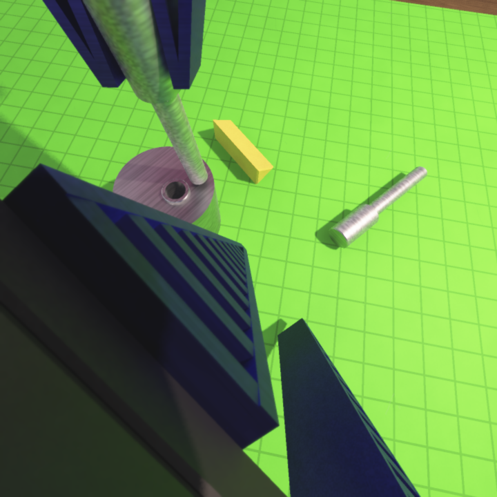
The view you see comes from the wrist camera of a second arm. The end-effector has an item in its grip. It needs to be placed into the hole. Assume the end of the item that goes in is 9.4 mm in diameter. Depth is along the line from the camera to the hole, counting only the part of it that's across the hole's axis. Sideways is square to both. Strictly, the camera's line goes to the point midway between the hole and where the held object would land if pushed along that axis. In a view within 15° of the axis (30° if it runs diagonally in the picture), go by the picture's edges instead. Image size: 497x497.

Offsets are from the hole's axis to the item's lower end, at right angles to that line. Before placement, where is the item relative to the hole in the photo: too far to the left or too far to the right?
It's too far to the right.
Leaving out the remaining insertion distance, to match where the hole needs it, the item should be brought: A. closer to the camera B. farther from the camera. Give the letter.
A
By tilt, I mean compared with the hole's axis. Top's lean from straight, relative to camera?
3° toward the camera.
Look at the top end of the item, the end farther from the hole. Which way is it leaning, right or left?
Left
